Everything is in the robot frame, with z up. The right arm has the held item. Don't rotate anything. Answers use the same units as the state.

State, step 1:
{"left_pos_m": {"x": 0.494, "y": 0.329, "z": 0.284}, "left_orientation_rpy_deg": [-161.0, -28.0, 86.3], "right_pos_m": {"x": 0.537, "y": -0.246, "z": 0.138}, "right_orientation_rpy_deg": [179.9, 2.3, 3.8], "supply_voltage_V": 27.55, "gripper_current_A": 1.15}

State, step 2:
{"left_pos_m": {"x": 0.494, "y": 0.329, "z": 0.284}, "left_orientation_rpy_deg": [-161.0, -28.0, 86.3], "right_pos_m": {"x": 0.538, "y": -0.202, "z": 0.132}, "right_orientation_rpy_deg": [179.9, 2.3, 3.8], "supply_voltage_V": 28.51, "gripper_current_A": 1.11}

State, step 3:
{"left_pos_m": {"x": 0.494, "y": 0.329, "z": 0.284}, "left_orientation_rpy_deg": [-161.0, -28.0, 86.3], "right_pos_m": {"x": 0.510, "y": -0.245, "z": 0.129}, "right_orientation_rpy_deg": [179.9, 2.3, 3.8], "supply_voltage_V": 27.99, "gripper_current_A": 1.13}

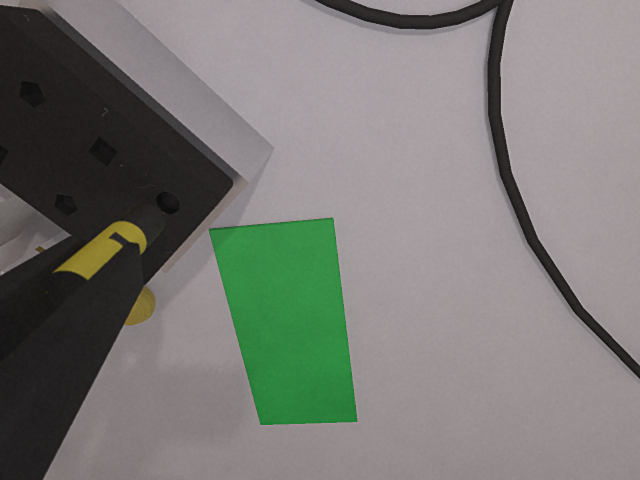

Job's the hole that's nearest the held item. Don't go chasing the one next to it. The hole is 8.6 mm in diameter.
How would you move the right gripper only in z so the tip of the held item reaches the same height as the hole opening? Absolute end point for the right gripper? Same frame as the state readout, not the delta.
{"x": 0.510, "y": -0.245, "z": 0.117}

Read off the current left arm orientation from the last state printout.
[-161.0, -28.0, 86.3]
